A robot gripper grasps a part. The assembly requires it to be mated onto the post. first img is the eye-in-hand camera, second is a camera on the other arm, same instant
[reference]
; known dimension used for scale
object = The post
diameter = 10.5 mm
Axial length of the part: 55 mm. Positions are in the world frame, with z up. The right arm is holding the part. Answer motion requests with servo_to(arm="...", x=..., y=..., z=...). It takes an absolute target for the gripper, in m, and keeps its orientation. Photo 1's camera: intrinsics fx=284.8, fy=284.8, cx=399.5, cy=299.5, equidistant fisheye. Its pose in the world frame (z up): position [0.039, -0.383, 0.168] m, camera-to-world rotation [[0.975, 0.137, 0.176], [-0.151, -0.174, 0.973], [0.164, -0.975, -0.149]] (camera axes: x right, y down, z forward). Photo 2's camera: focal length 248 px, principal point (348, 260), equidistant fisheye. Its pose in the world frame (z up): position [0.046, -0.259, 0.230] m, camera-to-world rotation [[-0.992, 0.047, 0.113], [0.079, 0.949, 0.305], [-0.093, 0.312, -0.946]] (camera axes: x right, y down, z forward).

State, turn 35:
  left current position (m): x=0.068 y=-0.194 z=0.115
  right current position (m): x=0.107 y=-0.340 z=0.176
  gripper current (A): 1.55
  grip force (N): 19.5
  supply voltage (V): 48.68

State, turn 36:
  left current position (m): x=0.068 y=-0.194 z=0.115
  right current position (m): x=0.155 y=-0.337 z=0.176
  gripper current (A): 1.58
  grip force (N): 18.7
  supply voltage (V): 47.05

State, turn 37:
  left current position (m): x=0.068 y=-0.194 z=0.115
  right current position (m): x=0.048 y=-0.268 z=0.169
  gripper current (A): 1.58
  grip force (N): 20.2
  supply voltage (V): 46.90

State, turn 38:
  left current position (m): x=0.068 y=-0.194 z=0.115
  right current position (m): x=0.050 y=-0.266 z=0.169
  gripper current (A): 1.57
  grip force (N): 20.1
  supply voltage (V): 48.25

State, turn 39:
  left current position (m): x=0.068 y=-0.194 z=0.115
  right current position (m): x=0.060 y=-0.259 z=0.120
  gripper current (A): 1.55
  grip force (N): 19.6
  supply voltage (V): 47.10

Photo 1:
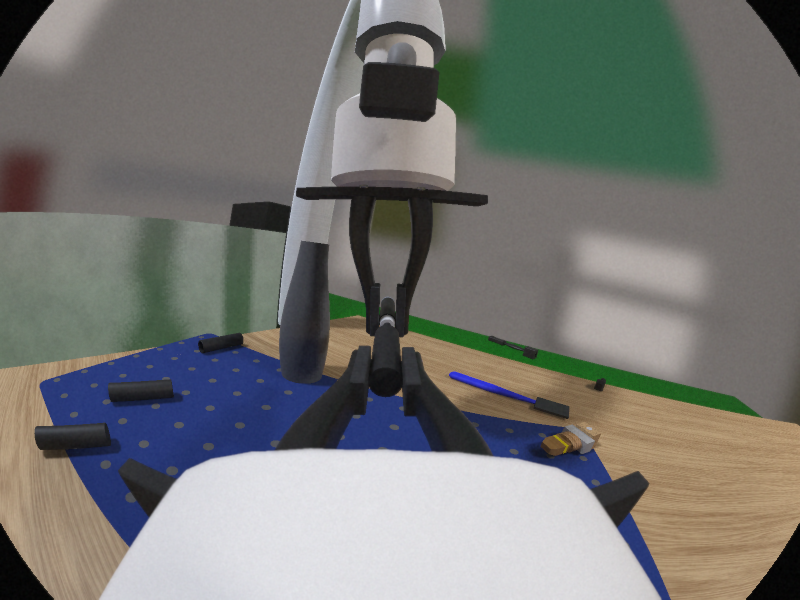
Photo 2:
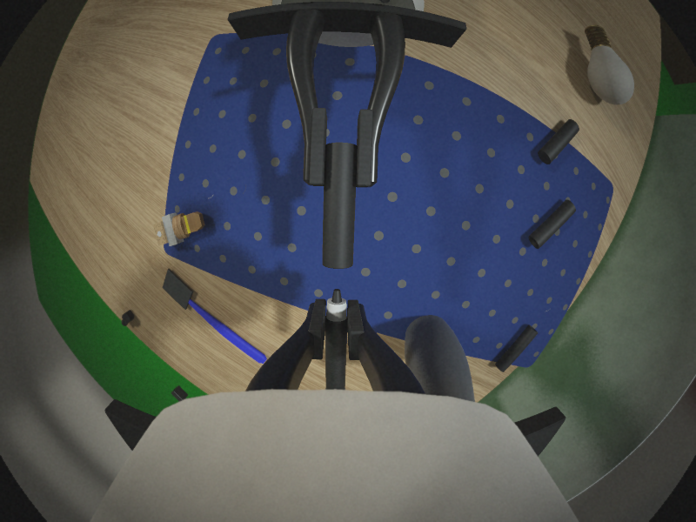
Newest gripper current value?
1.55 A

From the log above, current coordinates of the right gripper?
x=0.060 y=-0.259 z=0.120
